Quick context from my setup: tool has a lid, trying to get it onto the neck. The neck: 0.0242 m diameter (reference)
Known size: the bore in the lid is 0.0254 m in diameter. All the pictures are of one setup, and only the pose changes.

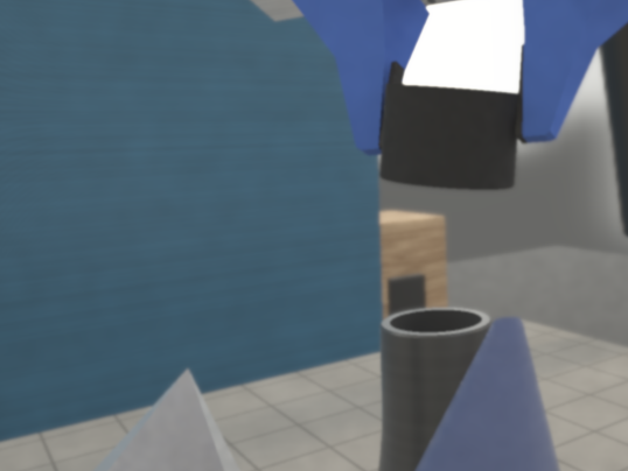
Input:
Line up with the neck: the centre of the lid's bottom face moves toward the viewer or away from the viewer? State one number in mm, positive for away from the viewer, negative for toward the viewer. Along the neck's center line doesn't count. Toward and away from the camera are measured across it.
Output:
5.0

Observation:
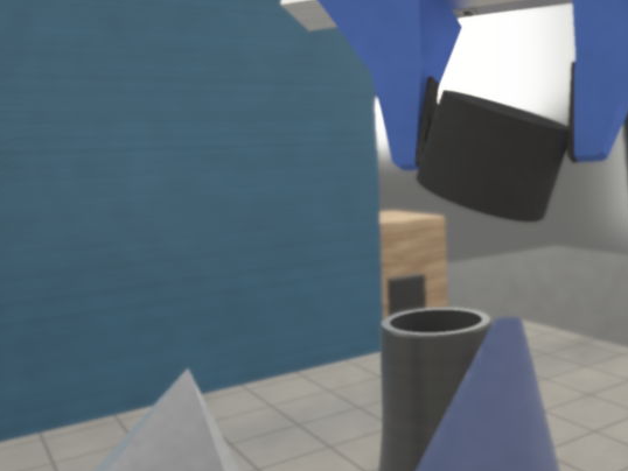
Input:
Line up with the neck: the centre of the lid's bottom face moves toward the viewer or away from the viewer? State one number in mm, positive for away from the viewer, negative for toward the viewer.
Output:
4.2

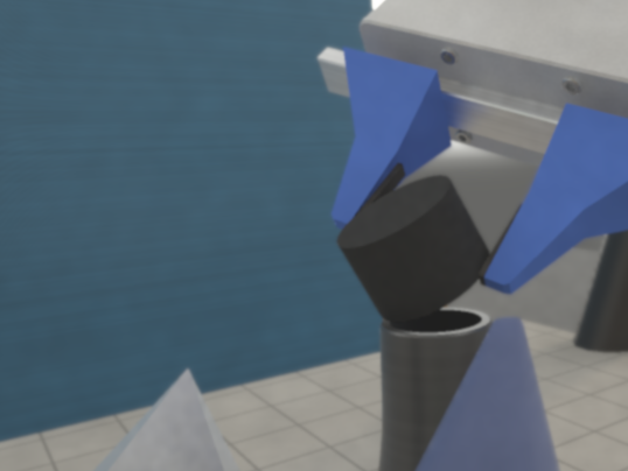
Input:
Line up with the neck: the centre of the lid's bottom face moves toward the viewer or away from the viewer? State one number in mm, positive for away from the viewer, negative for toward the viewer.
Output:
-7.0

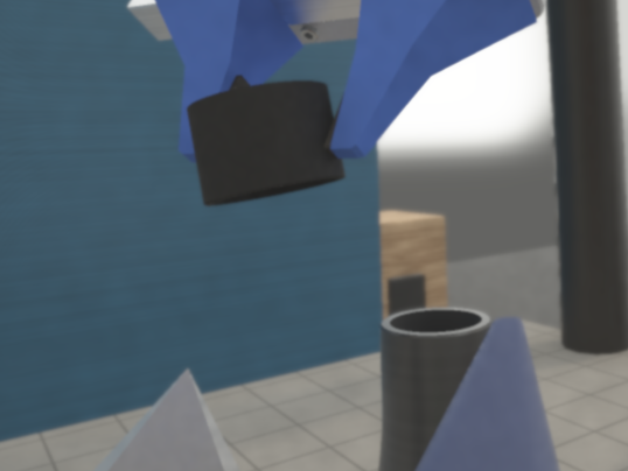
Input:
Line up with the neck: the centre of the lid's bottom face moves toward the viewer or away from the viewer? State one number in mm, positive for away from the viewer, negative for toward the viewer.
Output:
5.4
